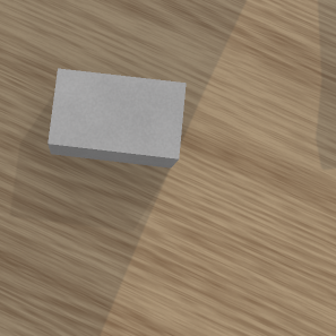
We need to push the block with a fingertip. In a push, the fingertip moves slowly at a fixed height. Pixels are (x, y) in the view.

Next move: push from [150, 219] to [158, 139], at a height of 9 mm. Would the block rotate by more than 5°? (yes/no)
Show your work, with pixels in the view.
In the view, it goes mostly up.
The center of mass is at [116, 119].
The push's line passes right of the center of mass.
Pushing up, right of the center of mass, turns it counterclockwise.
Answer: yes
